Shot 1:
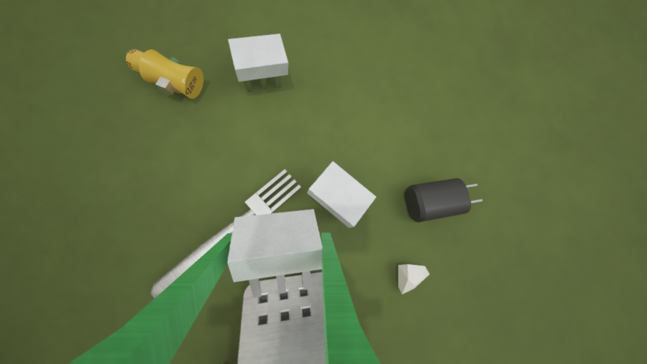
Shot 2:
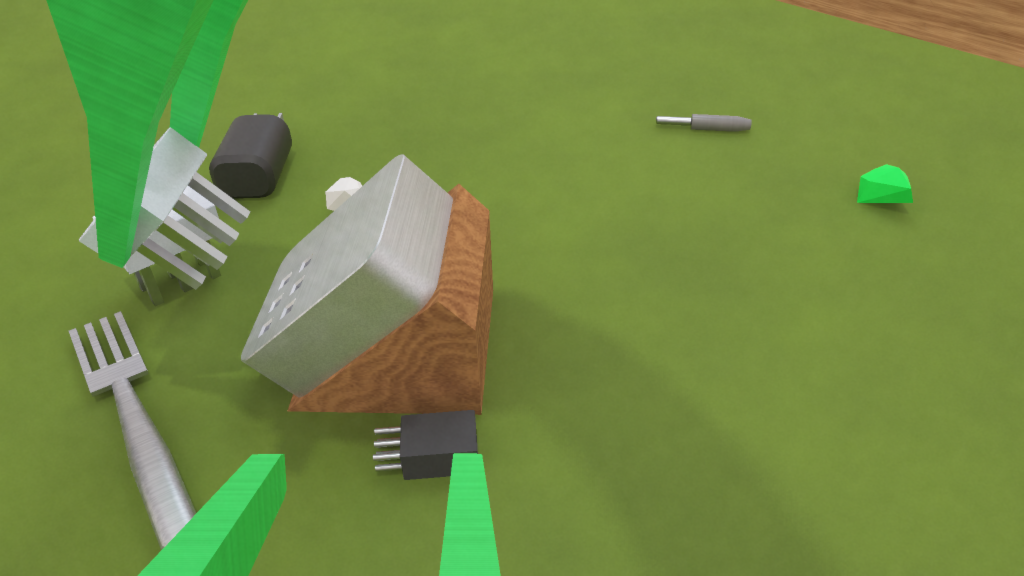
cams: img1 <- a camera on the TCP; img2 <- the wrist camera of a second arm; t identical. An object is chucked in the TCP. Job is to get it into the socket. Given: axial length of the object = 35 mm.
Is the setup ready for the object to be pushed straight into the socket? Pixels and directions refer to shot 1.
Yes. It's lined up and straight, so slide it straight in.

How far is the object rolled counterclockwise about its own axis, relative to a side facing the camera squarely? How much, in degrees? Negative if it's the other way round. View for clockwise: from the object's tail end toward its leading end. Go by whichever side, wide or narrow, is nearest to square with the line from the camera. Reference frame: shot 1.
-4

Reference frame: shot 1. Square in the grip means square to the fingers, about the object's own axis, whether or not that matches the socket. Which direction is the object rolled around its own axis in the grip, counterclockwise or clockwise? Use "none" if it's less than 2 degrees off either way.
Counterclockwise
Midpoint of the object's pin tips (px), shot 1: (281, 279)
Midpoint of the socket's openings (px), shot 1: (284, 304)
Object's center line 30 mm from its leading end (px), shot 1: (276, 239)
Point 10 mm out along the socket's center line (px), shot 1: (283, 295)
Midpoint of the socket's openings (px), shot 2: (286, 294)
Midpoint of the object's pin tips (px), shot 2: (223, 249)
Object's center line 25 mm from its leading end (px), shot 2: (154, 201)
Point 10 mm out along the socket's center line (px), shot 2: (261, 276)
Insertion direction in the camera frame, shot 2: [0.69, 0.58, 0.44]
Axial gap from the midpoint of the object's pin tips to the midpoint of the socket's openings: 24.7 mm
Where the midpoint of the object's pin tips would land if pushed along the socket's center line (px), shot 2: (286, 294)
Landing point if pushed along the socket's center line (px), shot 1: (284, 304)
